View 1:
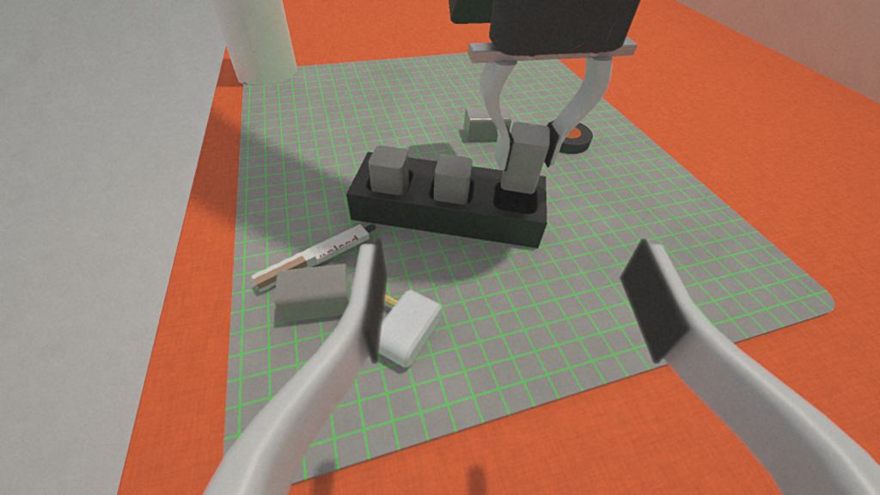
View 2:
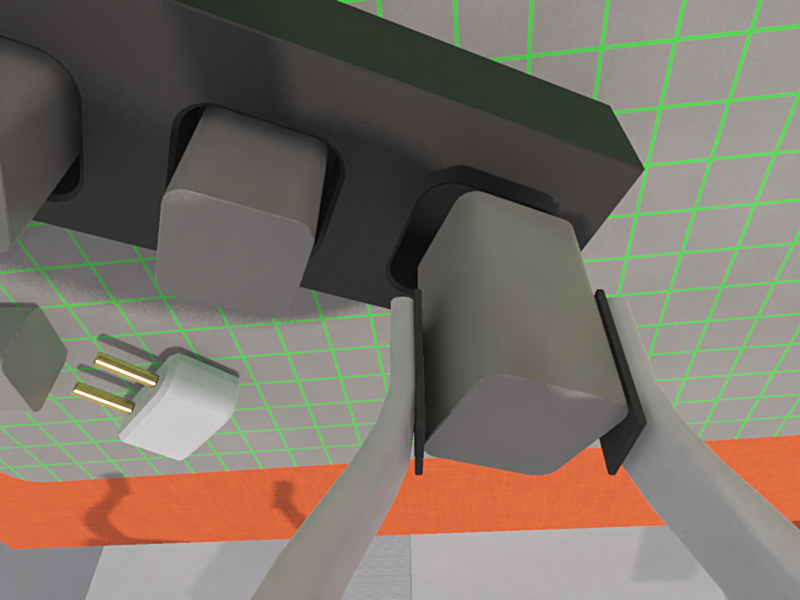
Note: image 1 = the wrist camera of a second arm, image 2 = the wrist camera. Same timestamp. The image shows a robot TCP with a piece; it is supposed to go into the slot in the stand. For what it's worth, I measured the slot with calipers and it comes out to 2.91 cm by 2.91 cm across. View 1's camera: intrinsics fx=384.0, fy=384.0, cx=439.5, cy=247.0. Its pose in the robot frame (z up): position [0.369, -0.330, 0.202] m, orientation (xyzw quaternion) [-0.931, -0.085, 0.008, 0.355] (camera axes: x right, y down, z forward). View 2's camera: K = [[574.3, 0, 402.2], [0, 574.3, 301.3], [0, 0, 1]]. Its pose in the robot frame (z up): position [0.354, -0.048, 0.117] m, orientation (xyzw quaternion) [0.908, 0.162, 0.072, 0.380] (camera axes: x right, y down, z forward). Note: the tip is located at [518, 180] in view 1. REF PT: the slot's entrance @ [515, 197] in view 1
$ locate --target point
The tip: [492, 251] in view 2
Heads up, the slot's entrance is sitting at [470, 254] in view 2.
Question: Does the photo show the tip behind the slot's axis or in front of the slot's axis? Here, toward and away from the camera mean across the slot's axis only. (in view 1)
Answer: Behind

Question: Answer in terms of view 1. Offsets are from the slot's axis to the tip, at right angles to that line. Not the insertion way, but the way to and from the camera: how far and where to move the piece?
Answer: 8.2 mm closer to the camera

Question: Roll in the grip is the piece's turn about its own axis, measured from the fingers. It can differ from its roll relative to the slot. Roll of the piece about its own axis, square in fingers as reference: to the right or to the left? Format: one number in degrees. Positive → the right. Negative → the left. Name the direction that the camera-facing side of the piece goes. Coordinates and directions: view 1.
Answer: -22

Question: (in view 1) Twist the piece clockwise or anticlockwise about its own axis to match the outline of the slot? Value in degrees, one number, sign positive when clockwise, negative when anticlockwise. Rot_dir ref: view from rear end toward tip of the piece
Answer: -1

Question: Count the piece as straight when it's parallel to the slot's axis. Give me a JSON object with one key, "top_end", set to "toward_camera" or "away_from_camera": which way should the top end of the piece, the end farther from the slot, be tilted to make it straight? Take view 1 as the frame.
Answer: {"top_end": "away_from_camera"}

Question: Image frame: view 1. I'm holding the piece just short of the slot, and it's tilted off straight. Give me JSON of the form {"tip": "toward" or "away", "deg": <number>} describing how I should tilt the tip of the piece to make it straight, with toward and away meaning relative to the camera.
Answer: {"tip": "toward", "deg": 2}
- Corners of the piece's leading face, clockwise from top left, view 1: [503, 167], [535, 172], [534, 194], [500, 189]
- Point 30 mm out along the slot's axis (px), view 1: [524, 162]
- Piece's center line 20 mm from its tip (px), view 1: [524, 157]
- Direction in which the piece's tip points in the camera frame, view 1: [-0.04, 0.63, 0.77]
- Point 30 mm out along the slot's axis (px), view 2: [486, 368]
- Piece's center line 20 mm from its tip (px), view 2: [505, 333]
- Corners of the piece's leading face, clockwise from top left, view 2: [464, 185], [581, 224], [516, 305], [412, 276]
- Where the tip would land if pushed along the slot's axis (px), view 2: [488, 224]
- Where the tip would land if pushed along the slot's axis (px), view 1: [516, 189]

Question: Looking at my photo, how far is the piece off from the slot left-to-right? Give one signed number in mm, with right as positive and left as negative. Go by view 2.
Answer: +4.5 mm

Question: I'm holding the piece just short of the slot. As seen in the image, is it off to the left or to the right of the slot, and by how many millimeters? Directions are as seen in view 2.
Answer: To the right, 4.5 mm
